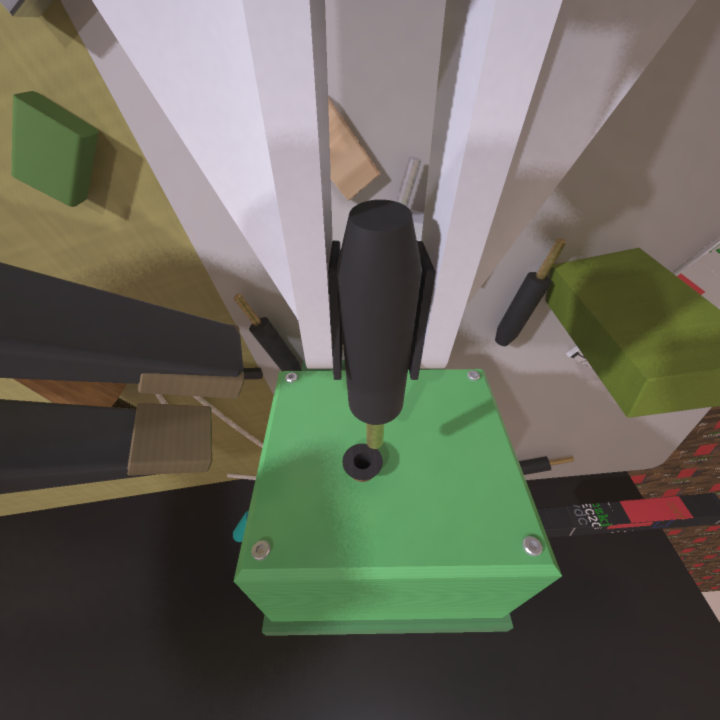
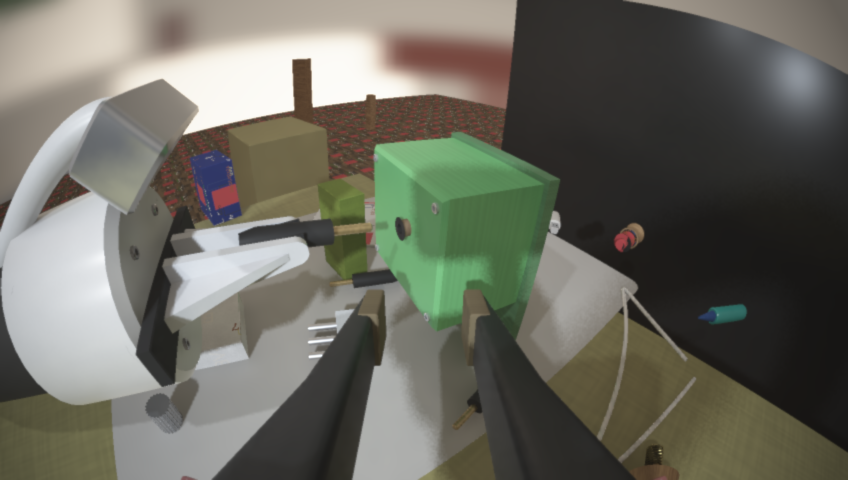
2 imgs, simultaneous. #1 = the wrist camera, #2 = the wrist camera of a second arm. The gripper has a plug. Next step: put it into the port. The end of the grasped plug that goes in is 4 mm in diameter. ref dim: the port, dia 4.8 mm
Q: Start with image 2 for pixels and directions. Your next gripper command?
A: Swing the plug's tail end 5° toward the bottom of the picture and 4° away from the viewer, pivoting on its leading end. Move the plug 3 mm toward the bottom of the picture and 1 mm toward the viewer. Then slide it straight in.
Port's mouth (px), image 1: (362, 461)
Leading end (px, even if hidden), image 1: (374, 442)
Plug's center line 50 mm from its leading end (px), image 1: (379, 259)
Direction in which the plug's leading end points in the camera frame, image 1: [0.02, 0.64, 0.77]
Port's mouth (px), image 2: (399, 228)
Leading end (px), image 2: (371, 227)
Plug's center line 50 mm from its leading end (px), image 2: (253, 240)
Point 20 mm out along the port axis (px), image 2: (356, 237)
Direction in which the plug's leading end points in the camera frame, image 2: [0.87, -0.12, 0.49]
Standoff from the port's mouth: 12 mm
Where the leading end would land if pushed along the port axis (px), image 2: (397, 221)
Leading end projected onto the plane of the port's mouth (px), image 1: (373, 468)

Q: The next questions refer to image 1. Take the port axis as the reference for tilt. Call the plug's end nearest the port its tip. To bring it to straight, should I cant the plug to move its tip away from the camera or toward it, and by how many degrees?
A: Tip toward the camera, 6°
